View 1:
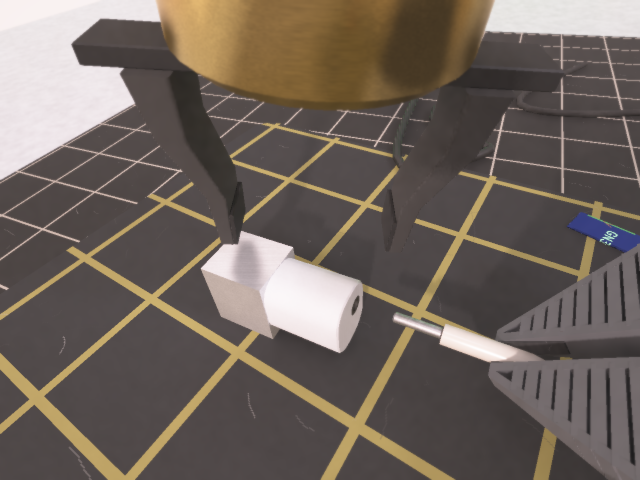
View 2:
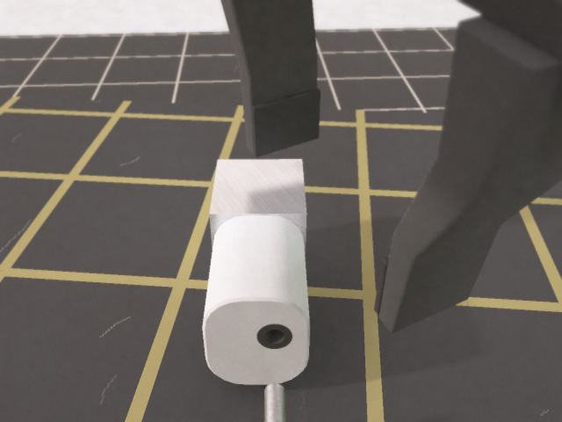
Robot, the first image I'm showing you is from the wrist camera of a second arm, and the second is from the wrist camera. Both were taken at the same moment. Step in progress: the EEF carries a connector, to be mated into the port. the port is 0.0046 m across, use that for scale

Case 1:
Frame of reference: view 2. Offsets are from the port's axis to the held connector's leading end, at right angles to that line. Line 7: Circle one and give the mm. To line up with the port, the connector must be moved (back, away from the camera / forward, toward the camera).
Back, away from the camera, 1.6 mm

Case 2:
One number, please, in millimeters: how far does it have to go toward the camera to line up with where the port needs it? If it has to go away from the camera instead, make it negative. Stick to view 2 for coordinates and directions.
-1.6 mm

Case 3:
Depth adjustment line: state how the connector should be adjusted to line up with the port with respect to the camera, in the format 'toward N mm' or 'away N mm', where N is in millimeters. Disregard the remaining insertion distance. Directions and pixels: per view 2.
away 1.6 mm
